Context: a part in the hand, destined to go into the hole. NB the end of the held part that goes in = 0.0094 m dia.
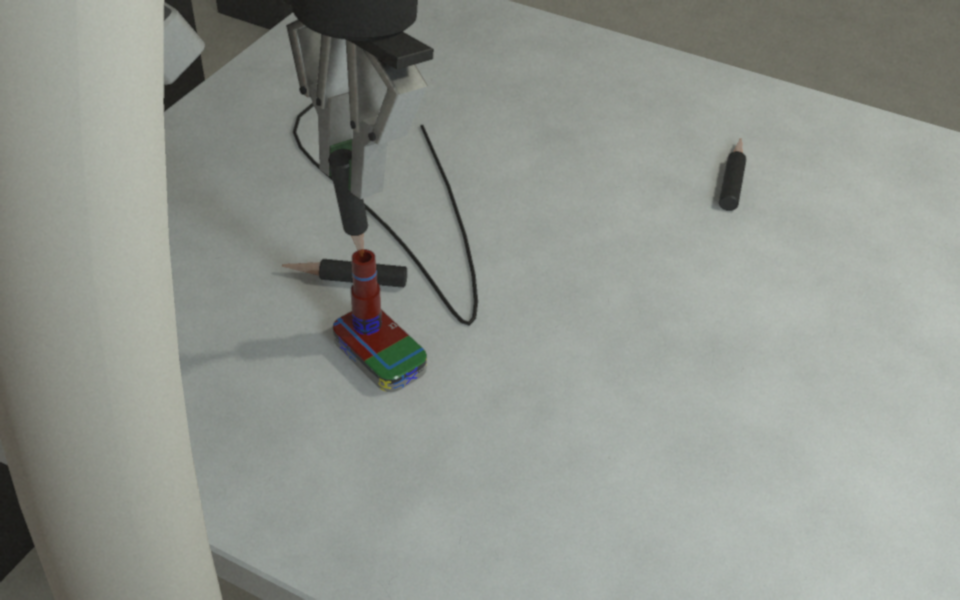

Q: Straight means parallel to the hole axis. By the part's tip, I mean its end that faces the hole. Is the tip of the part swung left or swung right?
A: It's swung right.
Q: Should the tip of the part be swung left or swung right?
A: It should be swung left.
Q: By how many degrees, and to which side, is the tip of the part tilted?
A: 5° to the right
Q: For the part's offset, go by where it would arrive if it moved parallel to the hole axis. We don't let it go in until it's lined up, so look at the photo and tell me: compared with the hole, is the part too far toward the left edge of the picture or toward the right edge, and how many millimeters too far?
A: Toward the left edge, 1 mm
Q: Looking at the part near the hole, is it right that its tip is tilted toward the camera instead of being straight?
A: No
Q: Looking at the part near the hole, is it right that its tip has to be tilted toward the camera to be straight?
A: Yes
